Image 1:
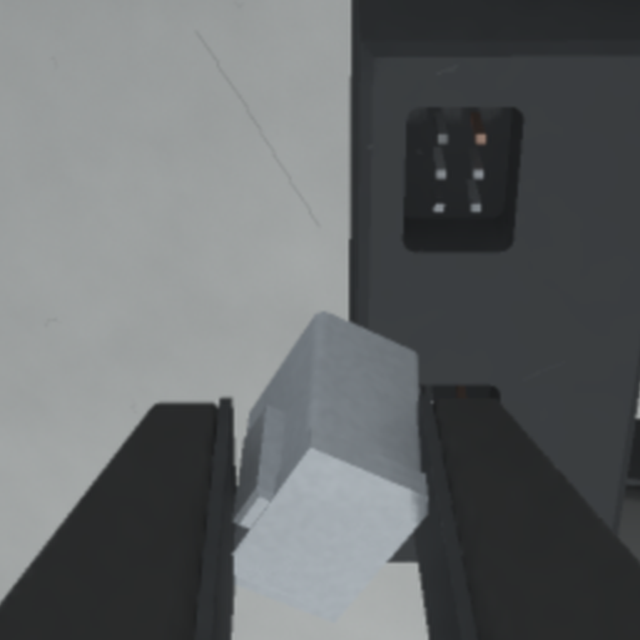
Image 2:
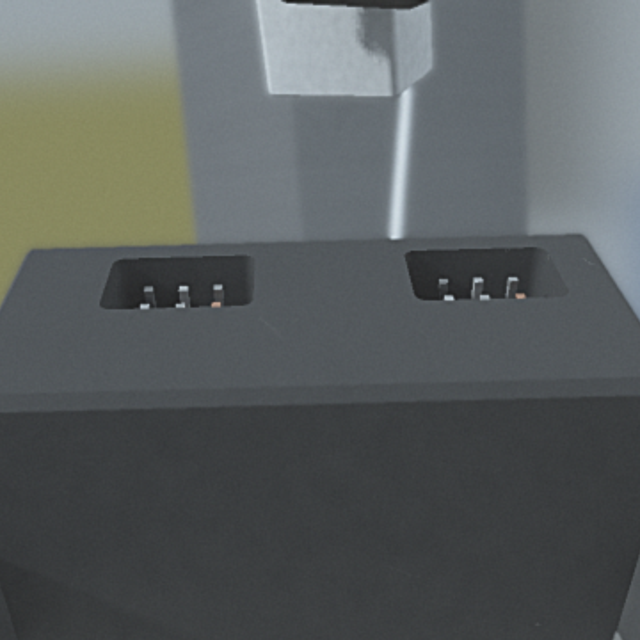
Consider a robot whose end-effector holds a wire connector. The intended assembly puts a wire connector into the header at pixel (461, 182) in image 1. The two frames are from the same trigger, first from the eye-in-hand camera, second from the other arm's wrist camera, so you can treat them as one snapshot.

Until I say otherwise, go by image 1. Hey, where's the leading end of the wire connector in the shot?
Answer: [331, 385]
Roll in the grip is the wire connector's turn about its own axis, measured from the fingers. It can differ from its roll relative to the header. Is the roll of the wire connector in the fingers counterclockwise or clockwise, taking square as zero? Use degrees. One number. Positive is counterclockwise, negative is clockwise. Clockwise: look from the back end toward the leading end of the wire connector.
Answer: -28
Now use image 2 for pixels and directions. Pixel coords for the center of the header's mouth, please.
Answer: [483, 272]
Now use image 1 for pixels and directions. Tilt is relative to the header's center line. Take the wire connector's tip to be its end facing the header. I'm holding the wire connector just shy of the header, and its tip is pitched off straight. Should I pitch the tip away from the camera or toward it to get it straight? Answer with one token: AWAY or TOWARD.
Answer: AWAY
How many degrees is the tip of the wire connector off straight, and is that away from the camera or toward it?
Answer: 5°, toward the camera
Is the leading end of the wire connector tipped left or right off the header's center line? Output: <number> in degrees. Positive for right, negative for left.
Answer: 3
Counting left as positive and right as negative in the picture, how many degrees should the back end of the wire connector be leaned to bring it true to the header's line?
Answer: -3°
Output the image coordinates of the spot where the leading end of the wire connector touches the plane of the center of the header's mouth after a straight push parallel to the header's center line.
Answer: [331, 299]
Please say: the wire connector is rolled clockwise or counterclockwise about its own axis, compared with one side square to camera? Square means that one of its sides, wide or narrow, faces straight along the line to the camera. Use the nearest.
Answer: Clockwise
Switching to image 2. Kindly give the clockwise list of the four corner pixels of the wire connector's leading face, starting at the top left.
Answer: [265, 97], [310, 69], [436, 69], [397, 100]
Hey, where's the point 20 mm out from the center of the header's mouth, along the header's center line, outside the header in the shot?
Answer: [513, 16]
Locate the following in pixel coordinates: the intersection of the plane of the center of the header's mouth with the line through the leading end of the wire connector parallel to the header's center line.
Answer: [348, 224]
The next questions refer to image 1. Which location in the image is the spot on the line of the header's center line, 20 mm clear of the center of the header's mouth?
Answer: [489, 310]
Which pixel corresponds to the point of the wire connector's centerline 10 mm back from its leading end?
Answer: [326, 478]
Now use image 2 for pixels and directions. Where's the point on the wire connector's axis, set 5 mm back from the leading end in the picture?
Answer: [345, 20]
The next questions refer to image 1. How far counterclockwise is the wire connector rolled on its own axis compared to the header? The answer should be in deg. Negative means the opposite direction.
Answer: -29
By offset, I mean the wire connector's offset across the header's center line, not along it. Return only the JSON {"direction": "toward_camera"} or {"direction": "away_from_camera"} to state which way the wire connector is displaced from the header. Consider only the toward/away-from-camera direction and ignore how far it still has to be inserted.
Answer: {"direction": "away_from_camera"}
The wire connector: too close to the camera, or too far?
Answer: Too far
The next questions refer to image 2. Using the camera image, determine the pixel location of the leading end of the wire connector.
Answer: [351, 83]
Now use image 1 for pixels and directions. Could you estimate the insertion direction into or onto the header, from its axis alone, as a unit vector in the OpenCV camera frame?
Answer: [0.01, -0.52, 0.86]
